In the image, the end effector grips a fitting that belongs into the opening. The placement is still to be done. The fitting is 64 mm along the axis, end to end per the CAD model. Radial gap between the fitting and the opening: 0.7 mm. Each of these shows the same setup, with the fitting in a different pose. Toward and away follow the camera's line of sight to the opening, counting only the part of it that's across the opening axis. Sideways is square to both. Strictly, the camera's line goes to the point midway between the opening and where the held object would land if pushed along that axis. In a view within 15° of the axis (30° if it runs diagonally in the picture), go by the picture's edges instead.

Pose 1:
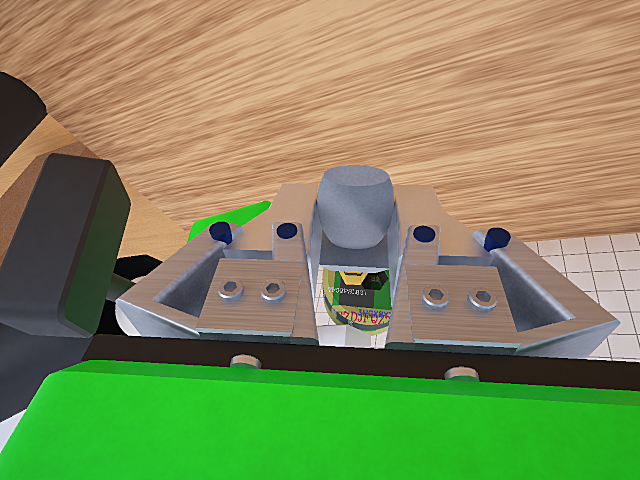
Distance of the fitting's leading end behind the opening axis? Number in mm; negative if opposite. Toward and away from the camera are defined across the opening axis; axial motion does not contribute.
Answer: -3.7
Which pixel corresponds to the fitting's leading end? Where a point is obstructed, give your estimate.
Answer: (353, 273)
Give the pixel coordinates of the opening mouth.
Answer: (372, 276)
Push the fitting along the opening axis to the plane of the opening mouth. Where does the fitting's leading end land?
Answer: (352, 280)
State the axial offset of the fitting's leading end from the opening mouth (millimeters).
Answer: 7.9 mm

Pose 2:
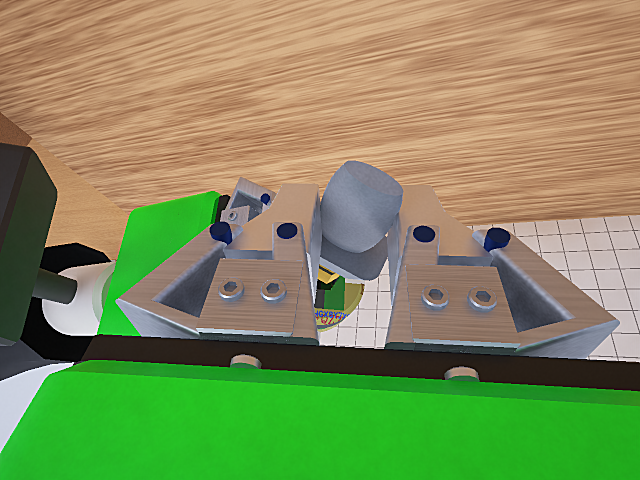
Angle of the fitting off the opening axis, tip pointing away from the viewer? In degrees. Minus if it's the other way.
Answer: -3.3
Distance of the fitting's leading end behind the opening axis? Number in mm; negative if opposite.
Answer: -0.1
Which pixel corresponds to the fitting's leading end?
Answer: (325, 270)
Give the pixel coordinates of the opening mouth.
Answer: (323, 276)
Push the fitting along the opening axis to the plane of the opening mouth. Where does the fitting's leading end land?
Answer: (323, 276)
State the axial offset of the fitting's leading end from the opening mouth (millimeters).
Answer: 8.1 mm

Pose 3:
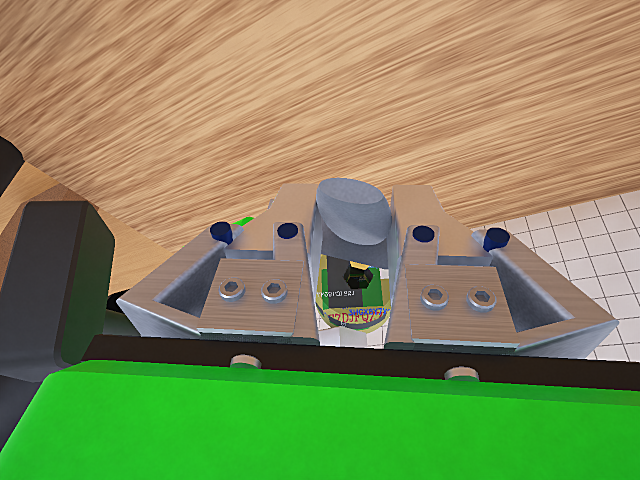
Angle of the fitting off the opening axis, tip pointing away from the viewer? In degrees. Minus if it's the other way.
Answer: +9.5
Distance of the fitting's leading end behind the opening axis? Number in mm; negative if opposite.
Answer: +3.6
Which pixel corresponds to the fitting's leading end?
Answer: (361, 257)
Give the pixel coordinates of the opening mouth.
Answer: (358, 275)
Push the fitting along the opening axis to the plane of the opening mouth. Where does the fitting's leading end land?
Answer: (360, 267)
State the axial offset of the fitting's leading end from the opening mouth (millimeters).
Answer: 11.4 mm

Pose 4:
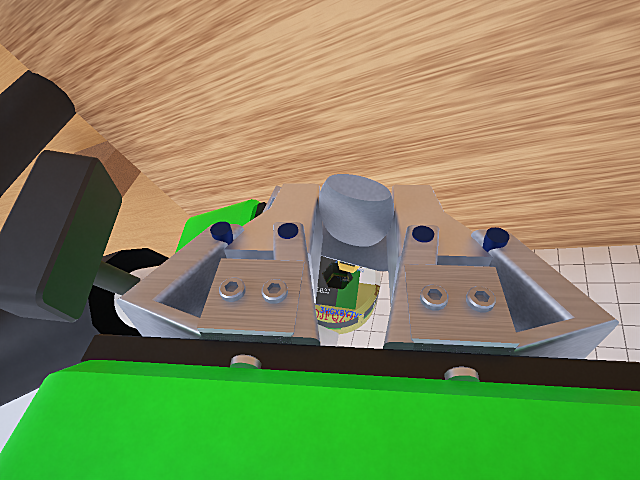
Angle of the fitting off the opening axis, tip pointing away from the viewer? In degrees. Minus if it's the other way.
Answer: +7.3
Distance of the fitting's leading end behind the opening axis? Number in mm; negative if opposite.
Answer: +2.3
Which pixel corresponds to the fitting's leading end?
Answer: (349, 260)
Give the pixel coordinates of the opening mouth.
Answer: (337, 275)
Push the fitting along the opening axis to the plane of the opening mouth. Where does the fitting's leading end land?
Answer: (349, 269)
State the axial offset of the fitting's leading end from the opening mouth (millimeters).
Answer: 10.3 mm

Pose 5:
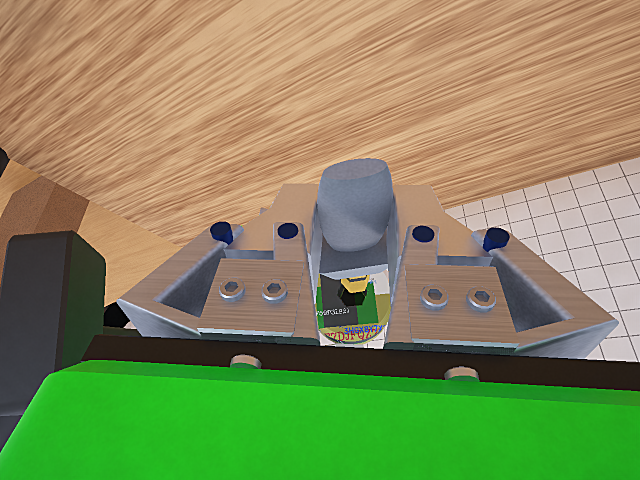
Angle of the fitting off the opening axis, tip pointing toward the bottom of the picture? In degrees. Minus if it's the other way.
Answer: +8.9
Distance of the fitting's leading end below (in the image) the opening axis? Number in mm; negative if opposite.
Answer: -1.4
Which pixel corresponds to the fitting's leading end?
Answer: (355, 281)
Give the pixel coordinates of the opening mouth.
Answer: (352, 292)
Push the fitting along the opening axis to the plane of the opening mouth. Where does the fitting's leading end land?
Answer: (355, 288)
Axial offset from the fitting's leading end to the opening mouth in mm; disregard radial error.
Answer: Hard to tell when looking along the axis: about 9 to 26 mm. A side view would settle it.

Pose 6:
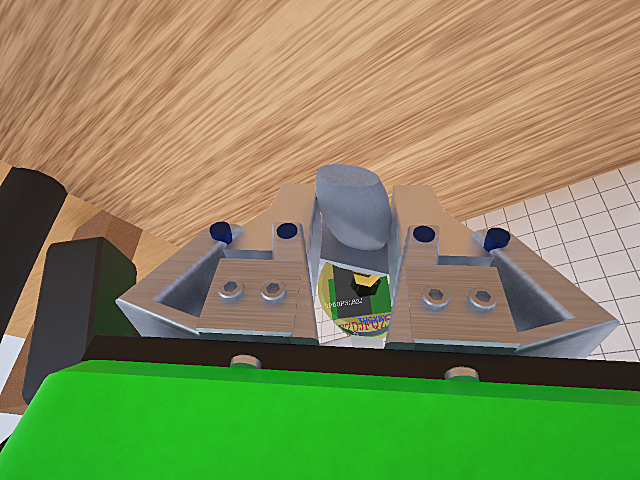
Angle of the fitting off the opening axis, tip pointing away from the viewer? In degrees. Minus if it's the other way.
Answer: -1.4
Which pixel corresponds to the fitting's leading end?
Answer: (366, 274)
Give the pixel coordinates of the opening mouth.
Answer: (365, 282)
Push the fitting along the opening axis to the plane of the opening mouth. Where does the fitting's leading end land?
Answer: (369, 282)
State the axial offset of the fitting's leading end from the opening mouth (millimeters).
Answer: 10.3 mm

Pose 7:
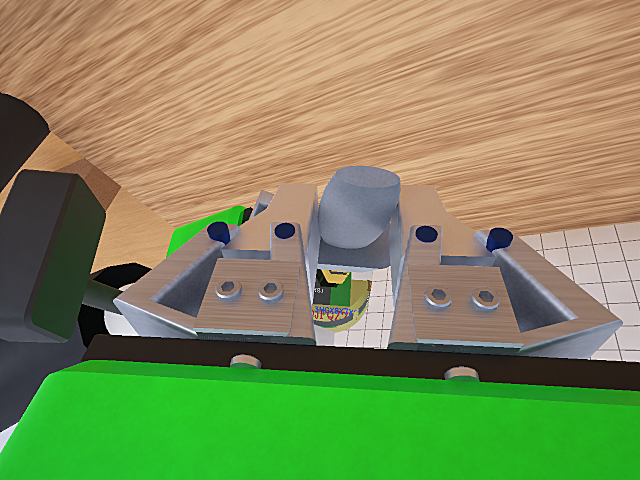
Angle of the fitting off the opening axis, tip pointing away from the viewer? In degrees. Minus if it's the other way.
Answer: +1.8
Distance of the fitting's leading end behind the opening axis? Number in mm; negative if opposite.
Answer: -3.5
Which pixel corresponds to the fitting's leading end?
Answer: (335, 271)
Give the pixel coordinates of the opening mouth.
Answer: (329, 274)
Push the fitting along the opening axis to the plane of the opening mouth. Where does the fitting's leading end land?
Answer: (336, 281)
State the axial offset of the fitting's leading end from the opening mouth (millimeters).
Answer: 11.2 mm

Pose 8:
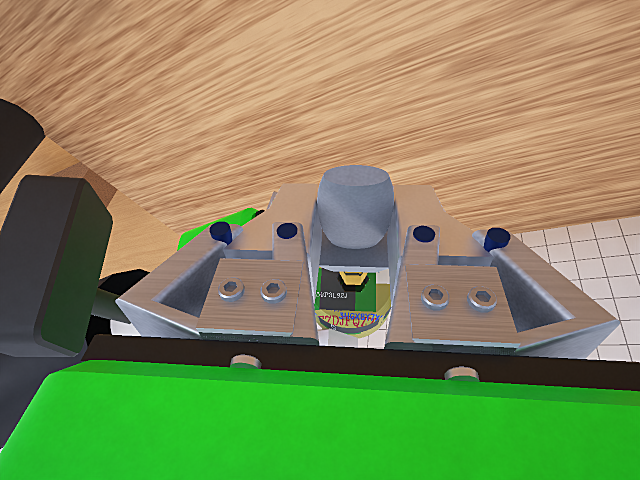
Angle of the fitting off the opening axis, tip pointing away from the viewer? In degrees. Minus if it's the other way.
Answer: 0.0
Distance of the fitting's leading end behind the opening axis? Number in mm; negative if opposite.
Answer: 0.0
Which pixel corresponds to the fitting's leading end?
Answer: (353, 273)
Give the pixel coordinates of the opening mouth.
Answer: (353, 278)
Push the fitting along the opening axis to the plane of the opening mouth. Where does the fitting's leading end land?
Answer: (353, 278)
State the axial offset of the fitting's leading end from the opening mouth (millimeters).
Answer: 5.4 mm
